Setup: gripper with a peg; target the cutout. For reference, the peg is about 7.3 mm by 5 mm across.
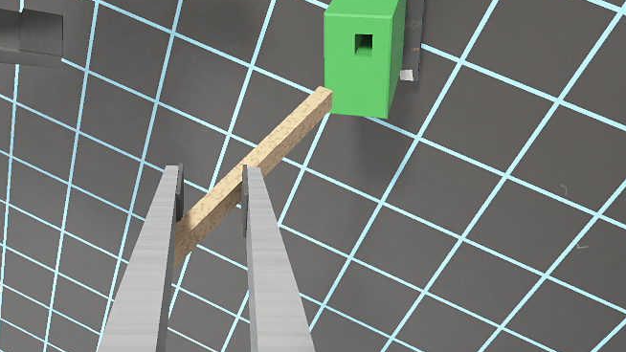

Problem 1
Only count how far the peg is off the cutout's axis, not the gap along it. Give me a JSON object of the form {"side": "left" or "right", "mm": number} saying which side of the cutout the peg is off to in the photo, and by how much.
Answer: {"side": "left", "mm": 4}
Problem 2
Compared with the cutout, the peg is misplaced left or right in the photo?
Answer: Left
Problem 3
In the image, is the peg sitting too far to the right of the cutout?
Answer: No
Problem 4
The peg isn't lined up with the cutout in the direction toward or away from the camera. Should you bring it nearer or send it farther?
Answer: Nearer
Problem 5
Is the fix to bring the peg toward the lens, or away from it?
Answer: Toward the lens, 14 mm.
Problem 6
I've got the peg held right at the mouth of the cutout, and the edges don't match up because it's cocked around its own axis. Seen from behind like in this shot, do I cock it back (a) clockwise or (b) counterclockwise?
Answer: b
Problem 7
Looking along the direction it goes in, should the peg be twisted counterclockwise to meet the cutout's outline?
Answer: Yes.
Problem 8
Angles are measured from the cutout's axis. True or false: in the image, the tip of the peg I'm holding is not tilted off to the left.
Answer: True
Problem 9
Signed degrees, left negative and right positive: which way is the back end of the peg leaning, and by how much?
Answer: -15°
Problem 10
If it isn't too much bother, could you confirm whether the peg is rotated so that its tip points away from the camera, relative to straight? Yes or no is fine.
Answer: No
